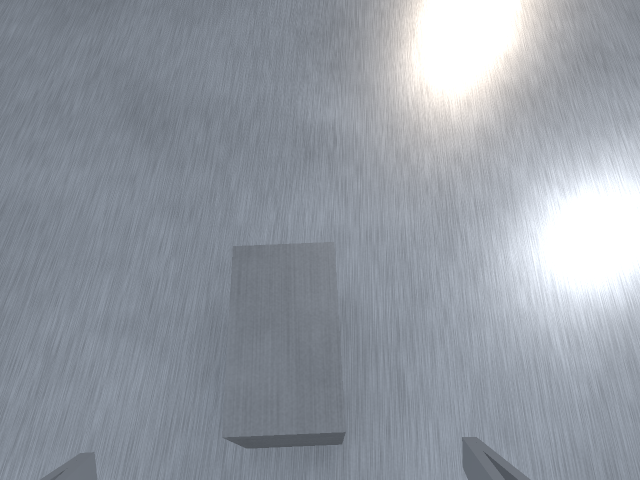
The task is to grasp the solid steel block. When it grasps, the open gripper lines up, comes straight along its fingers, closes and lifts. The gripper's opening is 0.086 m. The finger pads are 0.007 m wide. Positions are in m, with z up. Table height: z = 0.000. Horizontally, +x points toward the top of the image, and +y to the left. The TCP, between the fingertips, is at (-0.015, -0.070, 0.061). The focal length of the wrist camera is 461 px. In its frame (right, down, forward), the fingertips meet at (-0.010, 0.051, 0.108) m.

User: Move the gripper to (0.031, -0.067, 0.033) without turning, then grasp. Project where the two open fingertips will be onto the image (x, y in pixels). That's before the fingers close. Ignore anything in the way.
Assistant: (154, 316) and (411, 306)

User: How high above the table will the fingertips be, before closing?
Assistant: 0.033 m

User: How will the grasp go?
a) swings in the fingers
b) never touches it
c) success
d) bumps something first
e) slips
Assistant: c
